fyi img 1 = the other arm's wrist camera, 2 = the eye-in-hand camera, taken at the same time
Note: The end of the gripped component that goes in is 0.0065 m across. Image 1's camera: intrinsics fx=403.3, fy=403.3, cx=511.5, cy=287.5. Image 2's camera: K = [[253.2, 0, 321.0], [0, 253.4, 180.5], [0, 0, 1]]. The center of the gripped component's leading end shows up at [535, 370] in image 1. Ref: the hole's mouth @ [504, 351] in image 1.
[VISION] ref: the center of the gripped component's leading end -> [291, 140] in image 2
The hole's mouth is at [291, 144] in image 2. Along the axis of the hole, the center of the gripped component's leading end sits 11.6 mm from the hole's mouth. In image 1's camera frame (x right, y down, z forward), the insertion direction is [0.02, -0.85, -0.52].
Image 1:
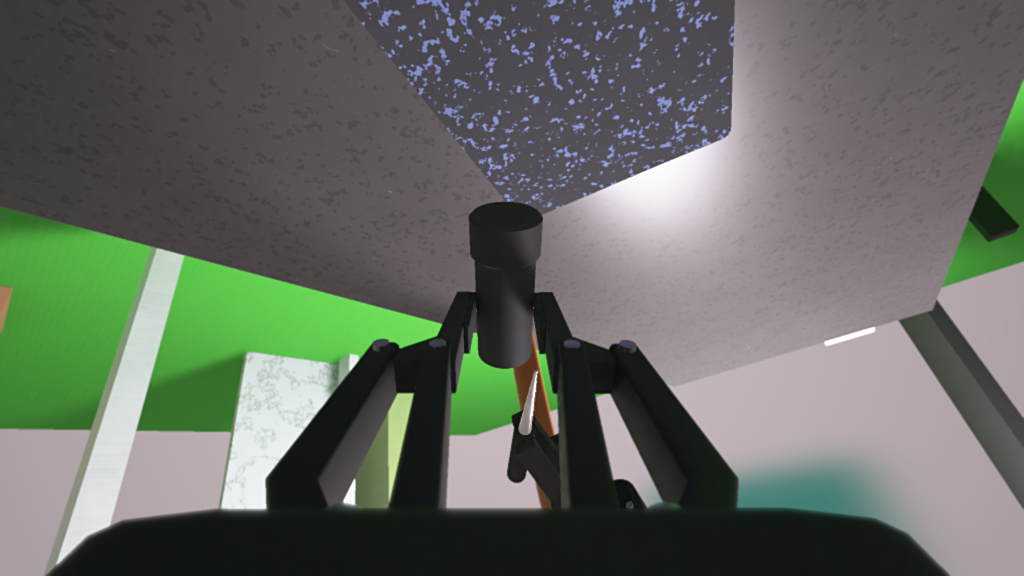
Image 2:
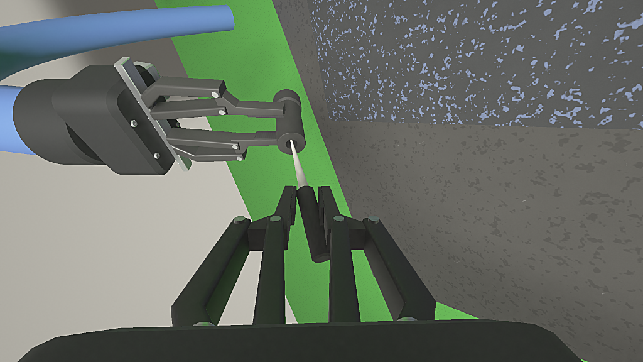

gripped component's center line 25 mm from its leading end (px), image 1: [529, 405]
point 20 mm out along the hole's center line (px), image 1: [504, 385]
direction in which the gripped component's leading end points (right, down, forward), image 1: [0.09, -0.79, -0.60]
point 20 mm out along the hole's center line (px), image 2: [293, 162]
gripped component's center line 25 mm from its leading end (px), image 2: [298, 166]
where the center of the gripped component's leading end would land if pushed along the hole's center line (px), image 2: [290, 130]
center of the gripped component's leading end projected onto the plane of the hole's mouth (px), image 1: [537, 350]
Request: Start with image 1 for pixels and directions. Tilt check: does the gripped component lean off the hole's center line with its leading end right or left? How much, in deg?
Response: right, 5°
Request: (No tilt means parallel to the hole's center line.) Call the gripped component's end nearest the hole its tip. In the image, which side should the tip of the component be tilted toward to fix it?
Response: Left
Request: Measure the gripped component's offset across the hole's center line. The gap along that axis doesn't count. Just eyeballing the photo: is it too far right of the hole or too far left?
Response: It's too far right.
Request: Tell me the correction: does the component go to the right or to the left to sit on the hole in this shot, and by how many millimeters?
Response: To the left, 14 millimeters
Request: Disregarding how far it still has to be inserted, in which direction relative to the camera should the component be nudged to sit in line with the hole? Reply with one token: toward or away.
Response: toward
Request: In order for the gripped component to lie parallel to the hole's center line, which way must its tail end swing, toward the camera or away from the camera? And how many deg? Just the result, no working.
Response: toward, 6°
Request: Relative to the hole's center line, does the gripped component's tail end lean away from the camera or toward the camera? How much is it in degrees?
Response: away, 6°
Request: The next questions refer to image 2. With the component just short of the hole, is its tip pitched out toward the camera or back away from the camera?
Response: Out toward the camera
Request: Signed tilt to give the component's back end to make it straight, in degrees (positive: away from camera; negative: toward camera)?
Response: -4°
